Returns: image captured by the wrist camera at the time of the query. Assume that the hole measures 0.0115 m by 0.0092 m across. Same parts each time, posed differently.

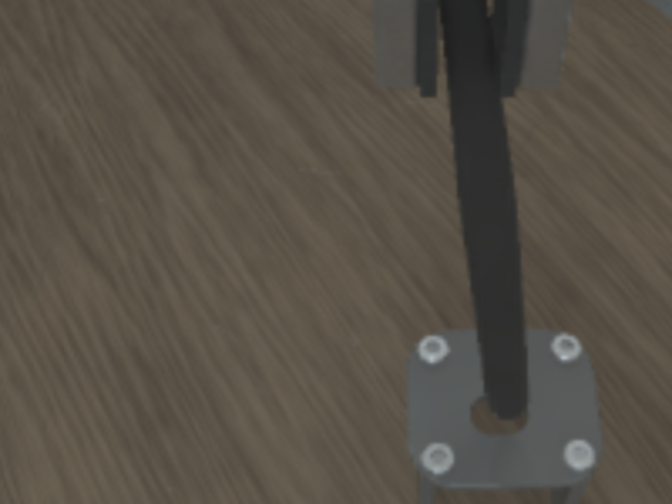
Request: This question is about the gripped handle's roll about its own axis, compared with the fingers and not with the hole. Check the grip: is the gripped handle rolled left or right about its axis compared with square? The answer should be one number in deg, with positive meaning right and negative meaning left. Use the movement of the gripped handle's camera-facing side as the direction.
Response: -0.5

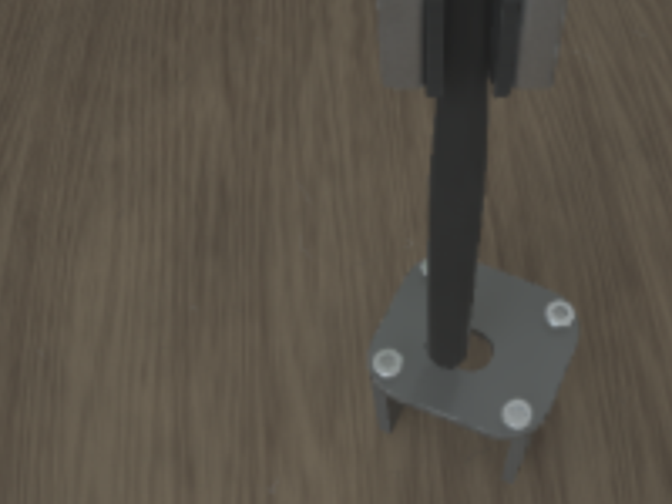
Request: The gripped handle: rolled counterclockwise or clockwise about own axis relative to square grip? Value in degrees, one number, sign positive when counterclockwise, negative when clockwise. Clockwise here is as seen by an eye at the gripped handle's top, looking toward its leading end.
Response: -17.3

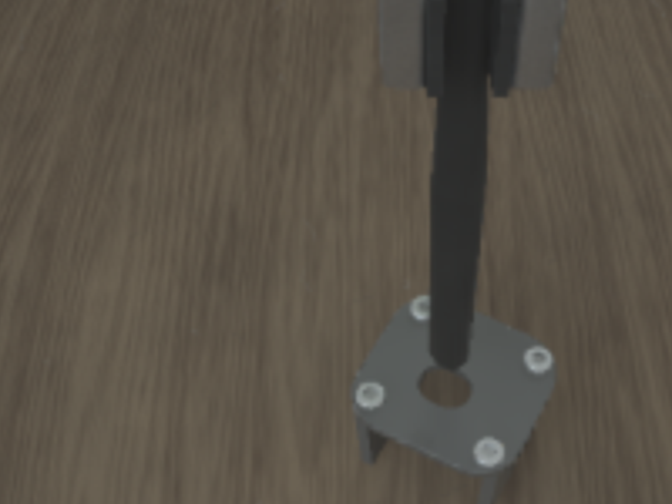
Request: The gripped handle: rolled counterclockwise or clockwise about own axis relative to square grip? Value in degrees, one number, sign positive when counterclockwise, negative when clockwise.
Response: -29.1

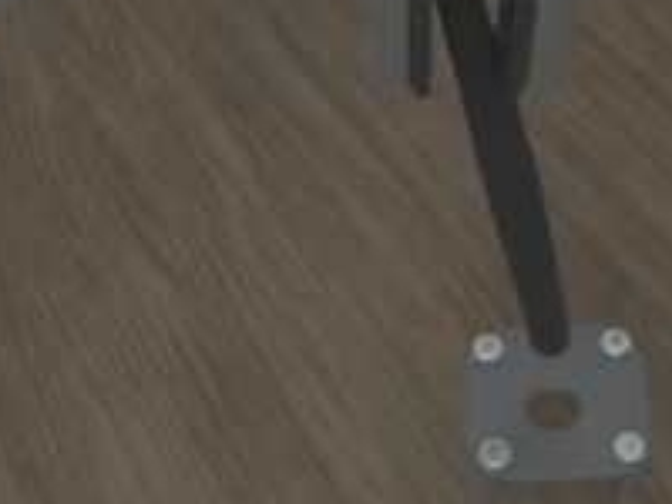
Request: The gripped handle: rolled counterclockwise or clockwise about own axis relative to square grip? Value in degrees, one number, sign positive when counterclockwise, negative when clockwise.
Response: 0.1
